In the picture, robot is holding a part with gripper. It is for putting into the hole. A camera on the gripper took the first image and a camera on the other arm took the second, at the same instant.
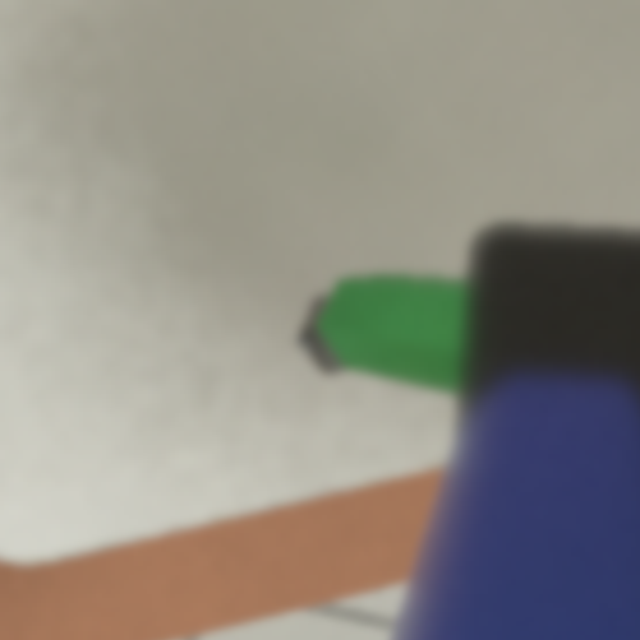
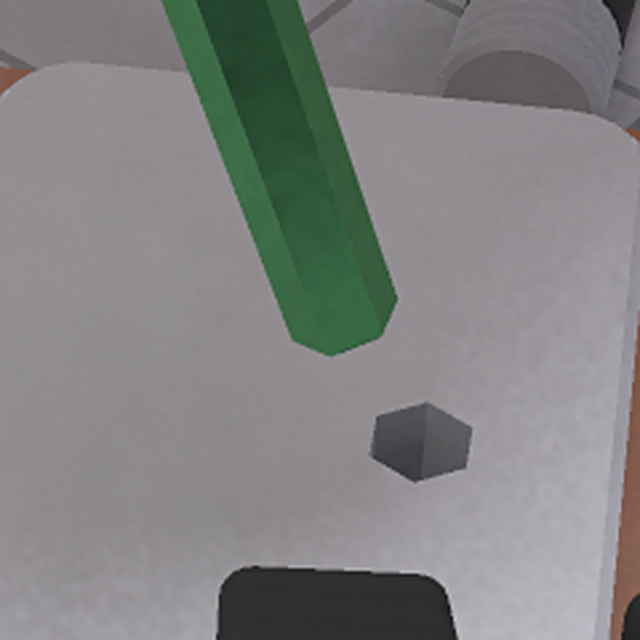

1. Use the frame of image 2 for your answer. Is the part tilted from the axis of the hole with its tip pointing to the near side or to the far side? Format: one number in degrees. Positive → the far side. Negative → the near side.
-7.1

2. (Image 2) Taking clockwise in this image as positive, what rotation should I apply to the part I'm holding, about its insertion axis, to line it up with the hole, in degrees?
-7.9°

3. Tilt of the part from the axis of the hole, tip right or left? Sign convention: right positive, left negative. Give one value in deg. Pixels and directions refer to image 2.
18.9

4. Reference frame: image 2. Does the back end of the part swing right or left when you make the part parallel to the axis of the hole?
right
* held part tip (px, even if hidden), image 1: (365, 320)
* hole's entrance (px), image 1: (344, 331)
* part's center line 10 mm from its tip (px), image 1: (409, 327)
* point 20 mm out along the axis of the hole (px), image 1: (419, 451)
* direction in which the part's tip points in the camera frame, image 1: [-0.33, -0.04, 0.94]
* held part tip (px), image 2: (346, 325)
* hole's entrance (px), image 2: (421, 441)
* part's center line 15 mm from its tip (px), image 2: (274, 125)
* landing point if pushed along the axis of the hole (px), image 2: (341, 436)
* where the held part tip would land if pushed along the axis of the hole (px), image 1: (329, 266)

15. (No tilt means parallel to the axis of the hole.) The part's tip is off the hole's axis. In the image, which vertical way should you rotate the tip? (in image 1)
Up
